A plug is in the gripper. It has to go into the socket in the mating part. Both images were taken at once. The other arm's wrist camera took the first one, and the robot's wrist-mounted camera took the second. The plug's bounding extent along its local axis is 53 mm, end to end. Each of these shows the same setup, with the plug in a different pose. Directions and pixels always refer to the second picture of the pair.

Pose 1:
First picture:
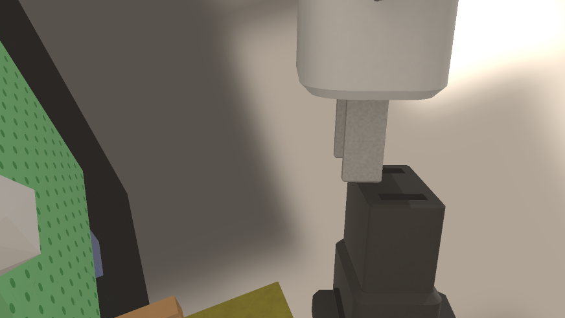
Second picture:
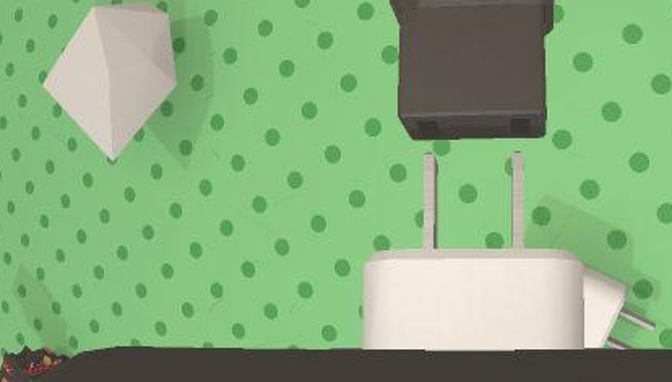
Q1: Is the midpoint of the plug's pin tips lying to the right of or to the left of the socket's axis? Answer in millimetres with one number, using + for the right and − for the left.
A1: -0.1
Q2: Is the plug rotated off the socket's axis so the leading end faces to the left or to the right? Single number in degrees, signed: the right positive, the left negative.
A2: 0
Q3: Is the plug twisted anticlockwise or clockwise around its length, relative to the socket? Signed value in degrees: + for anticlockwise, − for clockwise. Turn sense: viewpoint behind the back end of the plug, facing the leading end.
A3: -3
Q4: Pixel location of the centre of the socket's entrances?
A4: x=474, y=127
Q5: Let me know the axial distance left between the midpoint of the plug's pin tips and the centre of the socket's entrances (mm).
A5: 2.4

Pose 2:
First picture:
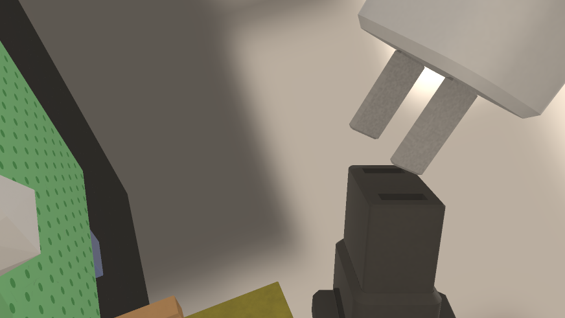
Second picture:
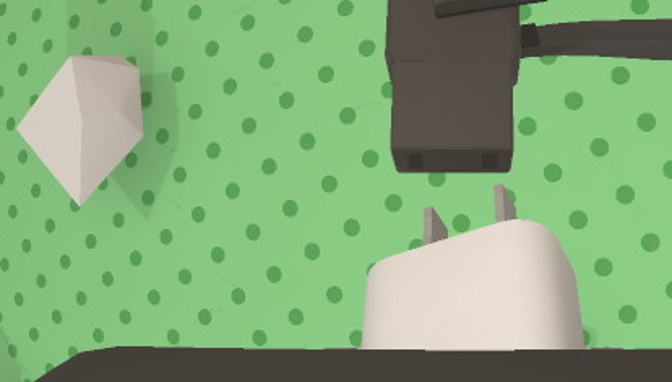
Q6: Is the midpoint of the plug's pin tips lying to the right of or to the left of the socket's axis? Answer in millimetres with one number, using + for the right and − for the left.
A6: 3.0
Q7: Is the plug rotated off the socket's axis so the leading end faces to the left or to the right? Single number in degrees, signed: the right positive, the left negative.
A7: -1
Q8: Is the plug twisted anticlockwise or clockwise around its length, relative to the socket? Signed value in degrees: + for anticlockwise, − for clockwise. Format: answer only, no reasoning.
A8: 23
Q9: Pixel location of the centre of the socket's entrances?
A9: x=452, y=161
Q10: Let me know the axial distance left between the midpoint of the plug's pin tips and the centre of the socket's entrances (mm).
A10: 7.0
